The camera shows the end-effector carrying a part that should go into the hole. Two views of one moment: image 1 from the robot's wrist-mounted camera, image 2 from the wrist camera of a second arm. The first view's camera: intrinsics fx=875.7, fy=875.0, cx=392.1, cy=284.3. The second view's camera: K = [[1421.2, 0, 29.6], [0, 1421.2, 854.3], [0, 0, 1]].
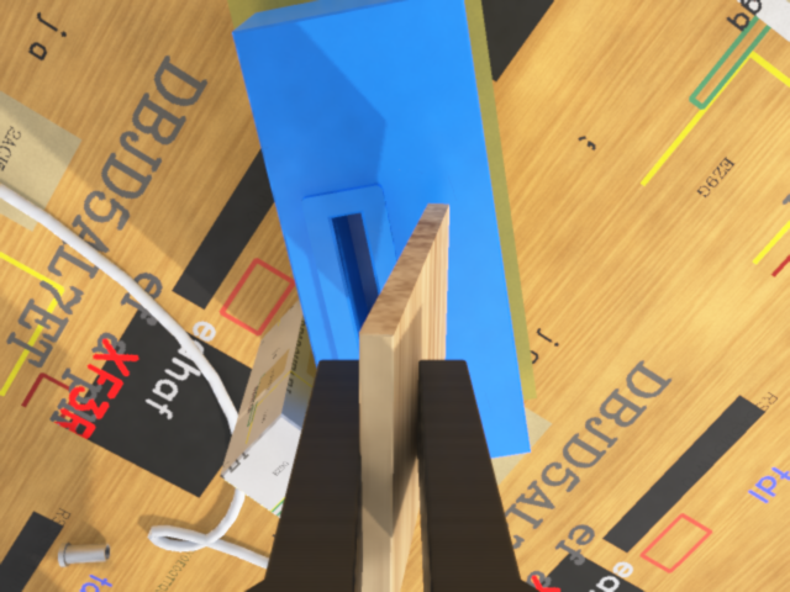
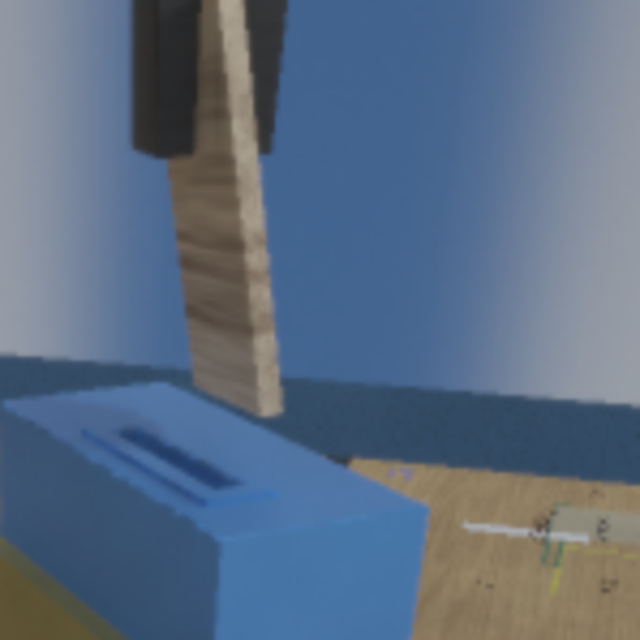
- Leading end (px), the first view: [436, 304]
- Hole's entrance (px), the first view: [367, 311]
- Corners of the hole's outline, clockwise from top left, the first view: [331, 218], [360, 213], [399, 396], [372, 401]
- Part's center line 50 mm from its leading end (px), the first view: [400, 415]
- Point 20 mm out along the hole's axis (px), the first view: [364, 356]
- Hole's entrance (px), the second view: [174, 455]
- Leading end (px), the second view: [235, 399]
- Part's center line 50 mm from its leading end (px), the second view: [205, 125]
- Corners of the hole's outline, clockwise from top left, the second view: [113, 430], [139, 427], [243, 483], [215, 488]
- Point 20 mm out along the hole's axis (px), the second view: [179, 352]
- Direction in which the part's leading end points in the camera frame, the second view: [0.18, 0.87, 0.47]
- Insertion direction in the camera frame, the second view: [0.01, 0.85, 0.53]
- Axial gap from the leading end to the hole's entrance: 8.8 mm
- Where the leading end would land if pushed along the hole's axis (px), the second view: [232, 443]
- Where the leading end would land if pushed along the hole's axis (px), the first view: [434, 287]

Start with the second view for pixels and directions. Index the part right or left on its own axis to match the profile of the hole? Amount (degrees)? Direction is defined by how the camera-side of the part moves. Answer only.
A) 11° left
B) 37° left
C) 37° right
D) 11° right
D

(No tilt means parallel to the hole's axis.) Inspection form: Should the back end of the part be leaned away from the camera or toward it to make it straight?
The back end should be leaned 2° toward the camera.

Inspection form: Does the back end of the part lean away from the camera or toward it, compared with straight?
The back end leans 2° away from the camera.

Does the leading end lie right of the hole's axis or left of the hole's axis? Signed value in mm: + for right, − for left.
11.5

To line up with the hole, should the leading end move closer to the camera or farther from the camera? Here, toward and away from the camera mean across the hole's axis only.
Closer

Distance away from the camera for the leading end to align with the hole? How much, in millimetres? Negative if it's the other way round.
-10.1

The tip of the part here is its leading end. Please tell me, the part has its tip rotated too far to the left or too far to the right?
Too far to the right.

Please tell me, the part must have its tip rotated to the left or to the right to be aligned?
To the left.
